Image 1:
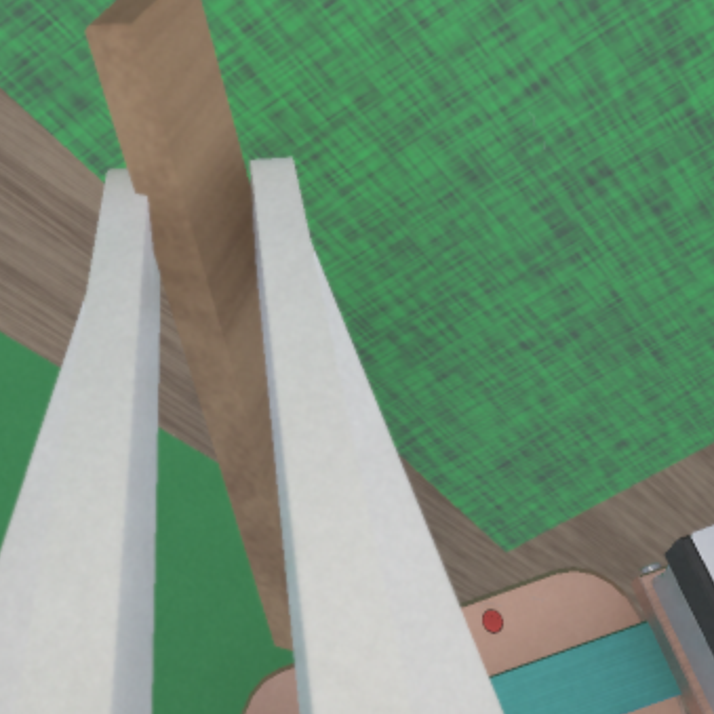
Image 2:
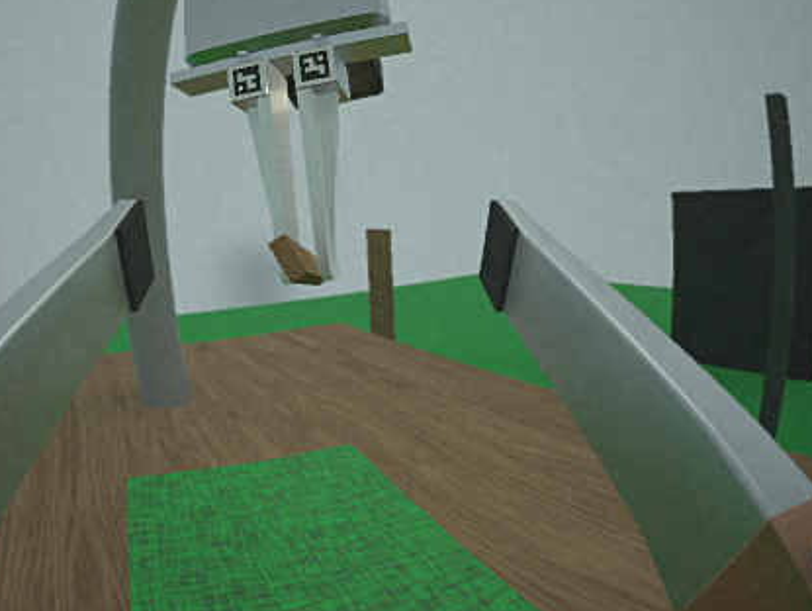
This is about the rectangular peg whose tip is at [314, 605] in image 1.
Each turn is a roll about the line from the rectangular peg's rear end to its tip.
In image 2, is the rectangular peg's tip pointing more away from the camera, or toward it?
toward
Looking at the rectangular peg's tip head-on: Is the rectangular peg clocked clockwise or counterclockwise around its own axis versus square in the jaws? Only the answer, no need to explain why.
counterclockwise
